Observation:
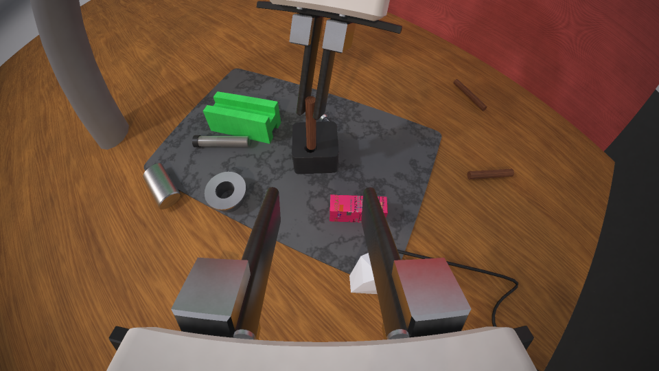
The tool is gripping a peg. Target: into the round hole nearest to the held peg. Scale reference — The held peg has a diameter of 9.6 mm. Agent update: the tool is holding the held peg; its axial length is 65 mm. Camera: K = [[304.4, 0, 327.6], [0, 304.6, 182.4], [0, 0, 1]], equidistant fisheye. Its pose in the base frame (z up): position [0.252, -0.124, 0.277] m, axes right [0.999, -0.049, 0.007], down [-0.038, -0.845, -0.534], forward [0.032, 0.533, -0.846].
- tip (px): (311, 146)
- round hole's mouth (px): (310, 148)
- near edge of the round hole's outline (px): (310, 152)
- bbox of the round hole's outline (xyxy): [305, 144, 315, 152]
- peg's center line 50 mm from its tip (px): (310, 111)
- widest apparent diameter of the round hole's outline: 11 px
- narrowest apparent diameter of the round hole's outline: 8 px
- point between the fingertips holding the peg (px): (310, 113)
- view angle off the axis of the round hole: 39°
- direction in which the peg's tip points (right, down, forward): [-0.04, 0.52, 0.85]
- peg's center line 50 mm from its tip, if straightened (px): (309, 111)
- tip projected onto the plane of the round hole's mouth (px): (311, 148)

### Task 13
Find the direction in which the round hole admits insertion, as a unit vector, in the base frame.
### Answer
[0.00, 0.00, -1.00]

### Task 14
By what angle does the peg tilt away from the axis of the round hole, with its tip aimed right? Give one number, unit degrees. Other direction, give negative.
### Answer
-2

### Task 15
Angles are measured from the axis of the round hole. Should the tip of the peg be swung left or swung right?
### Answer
It should be swung right.

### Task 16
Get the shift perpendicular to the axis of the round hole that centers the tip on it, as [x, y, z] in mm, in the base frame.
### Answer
[-0.9, 0.0, 0.0]
